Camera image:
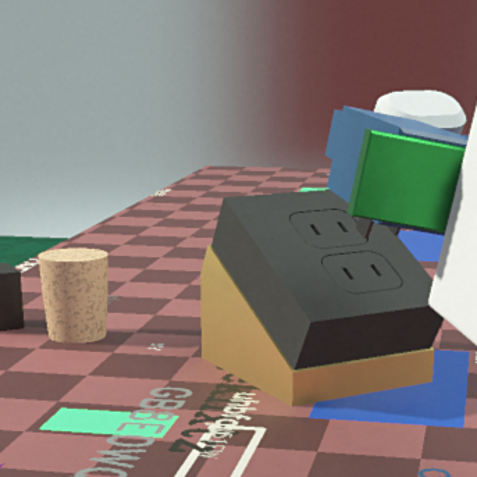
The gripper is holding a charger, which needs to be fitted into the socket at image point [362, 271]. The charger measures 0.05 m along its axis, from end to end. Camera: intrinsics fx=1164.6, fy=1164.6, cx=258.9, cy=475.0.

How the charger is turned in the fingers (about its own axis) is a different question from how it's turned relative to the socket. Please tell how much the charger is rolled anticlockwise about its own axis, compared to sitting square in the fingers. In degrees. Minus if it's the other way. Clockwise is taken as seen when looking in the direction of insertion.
+23
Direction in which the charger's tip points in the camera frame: [-0.23, 0.67, 0.71]

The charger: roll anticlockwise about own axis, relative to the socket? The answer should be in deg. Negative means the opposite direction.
0
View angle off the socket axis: 56 degrees
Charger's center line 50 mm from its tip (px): [424, 103]
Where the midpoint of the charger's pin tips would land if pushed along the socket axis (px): [350, 302]

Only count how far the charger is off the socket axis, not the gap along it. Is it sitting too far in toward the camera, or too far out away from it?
Too far in toward the camera

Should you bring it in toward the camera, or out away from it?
Out away from it
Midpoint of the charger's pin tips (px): [376, 232]
